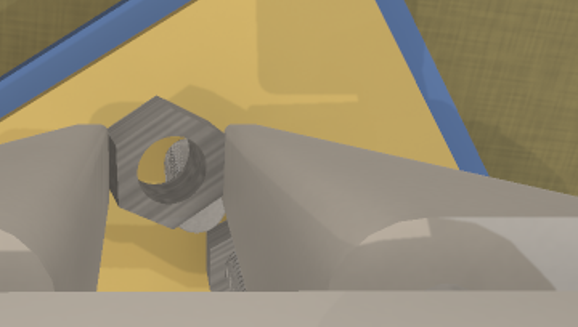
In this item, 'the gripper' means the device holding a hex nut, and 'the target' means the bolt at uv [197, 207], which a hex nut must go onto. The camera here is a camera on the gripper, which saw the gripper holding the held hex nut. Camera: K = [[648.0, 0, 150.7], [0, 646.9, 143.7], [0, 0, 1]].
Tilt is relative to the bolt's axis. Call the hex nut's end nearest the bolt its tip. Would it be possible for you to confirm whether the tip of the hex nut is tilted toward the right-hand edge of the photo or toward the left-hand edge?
It is tilted toward the left-hand edge.
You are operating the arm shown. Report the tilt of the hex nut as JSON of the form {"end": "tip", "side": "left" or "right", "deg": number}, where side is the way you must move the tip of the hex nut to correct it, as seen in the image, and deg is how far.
{"end": "tip", "side": "right", "deg": 14}
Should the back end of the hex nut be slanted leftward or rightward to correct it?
It should be slanted leftward.
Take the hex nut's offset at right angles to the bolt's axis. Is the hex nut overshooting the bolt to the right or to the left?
left
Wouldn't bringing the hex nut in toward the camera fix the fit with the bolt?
No
